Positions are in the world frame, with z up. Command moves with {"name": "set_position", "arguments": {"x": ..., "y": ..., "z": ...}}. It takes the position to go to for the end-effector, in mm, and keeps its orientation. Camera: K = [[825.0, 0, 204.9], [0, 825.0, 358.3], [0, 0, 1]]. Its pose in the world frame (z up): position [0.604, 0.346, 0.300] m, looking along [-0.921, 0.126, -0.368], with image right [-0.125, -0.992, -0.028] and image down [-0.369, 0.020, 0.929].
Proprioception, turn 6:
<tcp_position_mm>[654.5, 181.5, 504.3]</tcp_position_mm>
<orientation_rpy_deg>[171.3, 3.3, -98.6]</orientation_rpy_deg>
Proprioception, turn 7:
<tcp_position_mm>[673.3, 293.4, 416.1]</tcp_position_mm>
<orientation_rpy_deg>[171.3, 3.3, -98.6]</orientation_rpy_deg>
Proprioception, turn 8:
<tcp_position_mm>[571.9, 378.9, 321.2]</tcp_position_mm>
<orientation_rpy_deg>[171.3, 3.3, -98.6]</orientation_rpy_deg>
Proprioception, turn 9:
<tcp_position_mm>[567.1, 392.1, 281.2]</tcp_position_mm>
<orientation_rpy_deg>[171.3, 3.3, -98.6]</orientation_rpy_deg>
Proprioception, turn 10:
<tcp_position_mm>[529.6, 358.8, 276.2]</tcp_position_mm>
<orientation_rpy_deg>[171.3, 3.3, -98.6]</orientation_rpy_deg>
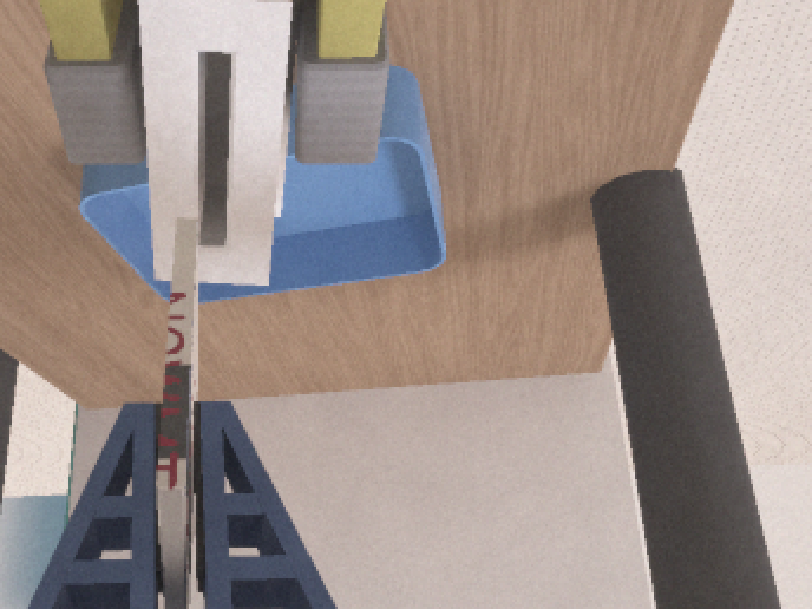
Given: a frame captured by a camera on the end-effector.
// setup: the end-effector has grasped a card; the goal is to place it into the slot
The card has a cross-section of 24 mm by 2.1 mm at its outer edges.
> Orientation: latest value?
[171.3, 3.3, -98.6]

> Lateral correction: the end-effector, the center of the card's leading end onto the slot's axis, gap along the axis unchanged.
{"name": "set_position", "arguments": {"x": 538.7, "y": 355.9, "z": 272.9}}

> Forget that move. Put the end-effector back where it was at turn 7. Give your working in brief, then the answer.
Now at [529.6, 358.8, 276.2]
Move by [143.7, -65.4, 139.9]
x: 529.6 + 143.7 = 673.3
y: 358.8 - 65.4 = 293.4
z: 276.2 + 139.9 = 416.1
Answer: {"name": "set_position", "arguments": {"x": 673.3, "y": 293.4, "z": 416.1}}
